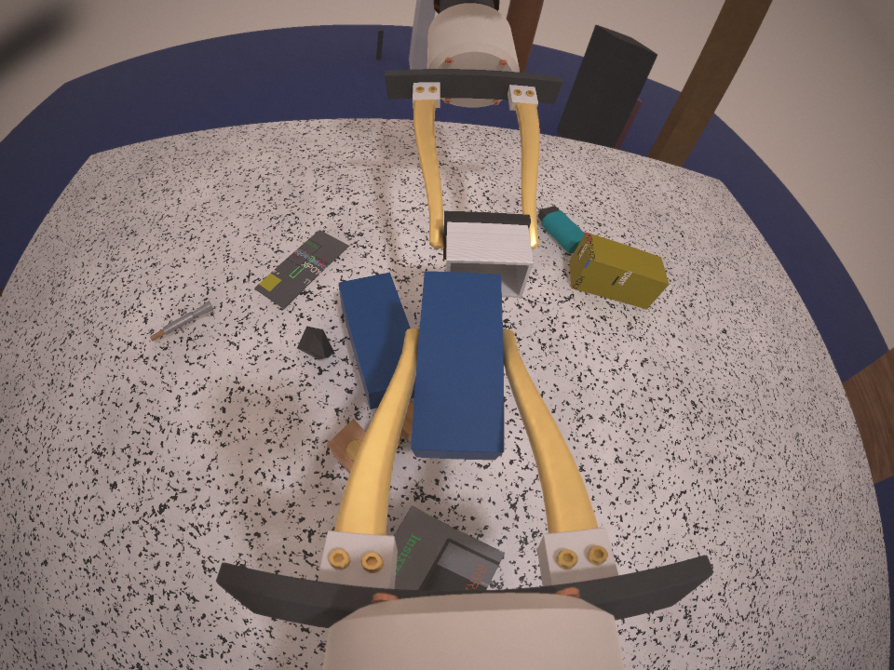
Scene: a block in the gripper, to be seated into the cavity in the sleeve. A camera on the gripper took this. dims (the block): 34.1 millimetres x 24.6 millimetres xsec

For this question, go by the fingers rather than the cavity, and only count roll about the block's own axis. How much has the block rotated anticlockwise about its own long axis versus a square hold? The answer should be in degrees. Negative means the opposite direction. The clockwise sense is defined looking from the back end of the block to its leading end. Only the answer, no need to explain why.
0

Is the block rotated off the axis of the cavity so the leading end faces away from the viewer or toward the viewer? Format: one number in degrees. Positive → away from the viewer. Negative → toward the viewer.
-1

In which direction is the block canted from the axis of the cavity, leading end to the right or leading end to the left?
Right

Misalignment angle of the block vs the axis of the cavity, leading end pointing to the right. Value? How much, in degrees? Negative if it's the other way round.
2

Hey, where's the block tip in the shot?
(461, 287)

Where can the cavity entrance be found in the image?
(487, 280)

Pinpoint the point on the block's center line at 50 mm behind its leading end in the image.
(458, 389)

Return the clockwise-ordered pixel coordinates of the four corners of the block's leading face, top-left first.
(424, 270), (501, 273), (494, 301), (426, 299)

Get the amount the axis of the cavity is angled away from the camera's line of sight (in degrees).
56°

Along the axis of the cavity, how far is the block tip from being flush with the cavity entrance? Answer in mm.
3.9 mm

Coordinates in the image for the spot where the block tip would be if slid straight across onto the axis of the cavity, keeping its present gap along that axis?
(487, 287)

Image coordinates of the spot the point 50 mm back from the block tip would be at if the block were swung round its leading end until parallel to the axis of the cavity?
(462, 388)

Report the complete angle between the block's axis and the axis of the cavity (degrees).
2°
